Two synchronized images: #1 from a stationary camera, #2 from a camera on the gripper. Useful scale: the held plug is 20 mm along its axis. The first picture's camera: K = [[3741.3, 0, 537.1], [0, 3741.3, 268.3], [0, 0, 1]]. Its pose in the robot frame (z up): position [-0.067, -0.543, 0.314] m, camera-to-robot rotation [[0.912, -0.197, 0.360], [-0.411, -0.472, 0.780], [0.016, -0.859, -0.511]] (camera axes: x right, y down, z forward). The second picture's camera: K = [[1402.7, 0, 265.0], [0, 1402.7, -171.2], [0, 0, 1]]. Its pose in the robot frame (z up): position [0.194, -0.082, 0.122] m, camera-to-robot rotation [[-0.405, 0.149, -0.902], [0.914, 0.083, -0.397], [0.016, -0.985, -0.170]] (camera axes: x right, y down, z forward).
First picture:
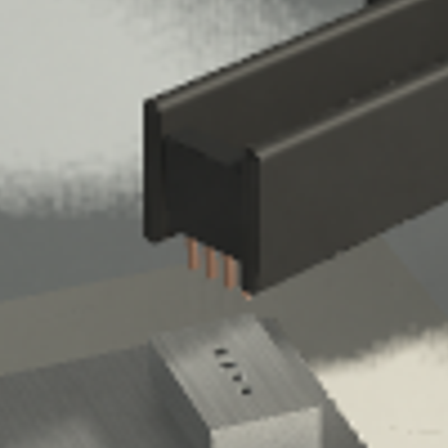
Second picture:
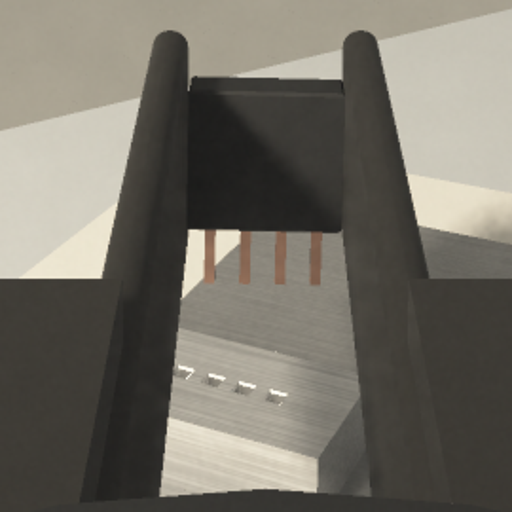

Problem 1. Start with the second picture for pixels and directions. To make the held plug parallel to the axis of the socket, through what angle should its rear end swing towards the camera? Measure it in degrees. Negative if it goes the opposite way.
0.4
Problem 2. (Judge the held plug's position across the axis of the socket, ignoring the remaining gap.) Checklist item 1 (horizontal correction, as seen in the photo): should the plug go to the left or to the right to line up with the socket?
Left
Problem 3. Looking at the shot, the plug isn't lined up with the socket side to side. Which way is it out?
Right
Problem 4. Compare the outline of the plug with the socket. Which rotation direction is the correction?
Clockwise
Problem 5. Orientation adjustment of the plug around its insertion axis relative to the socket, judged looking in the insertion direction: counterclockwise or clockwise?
clockwise
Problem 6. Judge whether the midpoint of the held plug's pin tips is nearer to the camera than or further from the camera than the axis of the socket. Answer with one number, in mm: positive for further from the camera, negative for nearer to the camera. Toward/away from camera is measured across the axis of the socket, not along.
-1.5
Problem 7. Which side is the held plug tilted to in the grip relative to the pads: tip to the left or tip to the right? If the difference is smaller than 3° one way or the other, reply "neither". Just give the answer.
neither
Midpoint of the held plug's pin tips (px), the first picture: (220, 281)
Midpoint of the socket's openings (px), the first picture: (232, 370)
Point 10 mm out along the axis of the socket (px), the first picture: (230, 307)
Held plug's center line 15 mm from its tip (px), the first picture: (216, 184)
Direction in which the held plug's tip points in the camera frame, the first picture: [-0.01, 0.86, 0.51]
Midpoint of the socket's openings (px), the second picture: (228, 384)
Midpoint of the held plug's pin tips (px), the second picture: (262, 281)
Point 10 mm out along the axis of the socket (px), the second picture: (229, 293)
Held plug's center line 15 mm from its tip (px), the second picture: (265, 138)
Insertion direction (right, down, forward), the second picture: [-0.02, 0.99, 0.17]
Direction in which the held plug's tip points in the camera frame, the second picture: [-0.02, 0.99, 0.16]
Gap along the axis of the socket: 12.0 mm
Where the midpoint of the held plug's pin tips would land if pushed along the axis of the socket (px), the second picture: (260, 392)
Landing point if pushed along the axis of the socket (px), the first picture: (222, 357)
